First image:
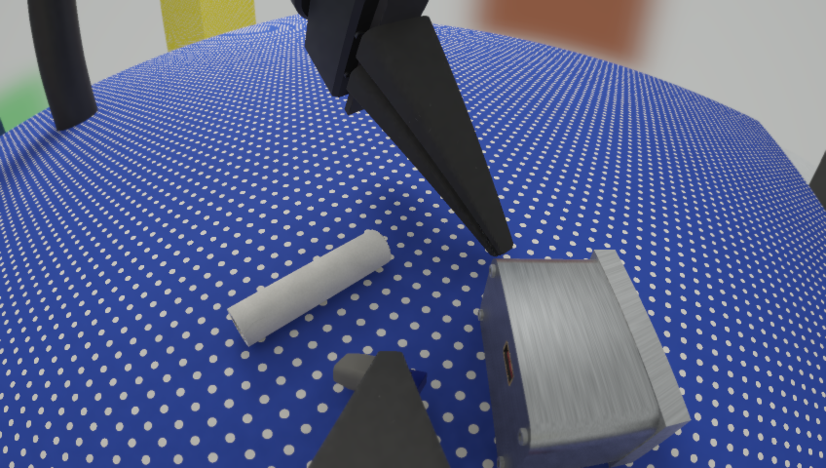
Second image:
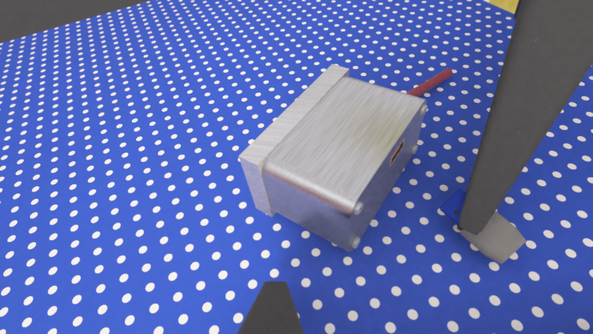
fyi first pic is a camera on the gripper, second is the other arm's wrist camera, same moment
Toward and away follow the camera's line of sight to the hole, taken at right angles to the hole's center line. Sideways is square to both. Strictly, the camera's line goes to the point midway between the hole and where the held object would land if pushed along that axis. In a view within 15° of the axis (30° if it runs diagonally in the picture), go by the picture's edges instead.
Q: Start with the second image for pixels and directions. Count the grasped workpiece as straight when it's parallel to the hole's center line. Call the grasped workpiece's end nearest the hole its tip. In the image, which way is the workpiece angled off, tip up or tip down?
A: Tip up
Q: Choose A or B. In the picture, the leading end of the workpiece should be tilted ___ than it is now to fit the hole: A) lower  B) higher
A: A
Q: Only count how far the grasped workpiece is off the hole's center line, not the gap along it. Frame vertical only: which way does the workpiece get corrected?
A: Toward the top
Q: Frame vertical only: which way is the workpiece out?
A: Toward the bottom
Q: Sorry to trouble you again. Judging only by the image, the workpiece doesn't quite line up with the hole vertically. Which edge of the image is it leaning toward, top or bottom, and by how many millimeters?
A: Bottom, 10.3 mm
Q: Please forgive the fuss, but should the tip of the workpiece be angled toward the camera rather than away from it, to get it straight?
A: Yes
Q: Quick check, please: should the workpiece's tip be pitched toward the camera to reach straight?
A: Yes
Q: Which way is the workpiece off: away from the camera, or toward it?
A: away
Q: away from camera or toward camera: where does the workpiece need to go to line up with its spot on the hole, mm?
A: toward camera, 11.4 mm
